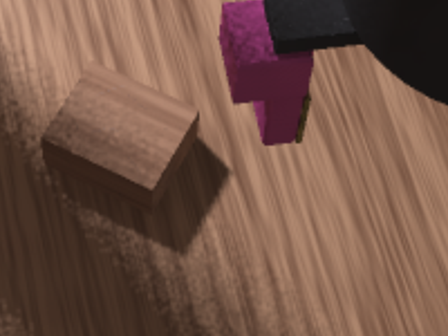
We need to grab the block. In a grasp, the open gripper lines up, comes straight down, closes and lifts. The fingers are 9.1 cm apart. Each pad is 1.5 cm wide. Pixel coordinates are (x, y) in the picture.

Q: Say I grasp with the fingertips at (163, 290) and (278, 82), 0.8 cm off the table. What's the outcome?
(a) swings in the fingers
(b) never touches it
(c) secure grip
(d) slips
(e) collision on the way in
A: b
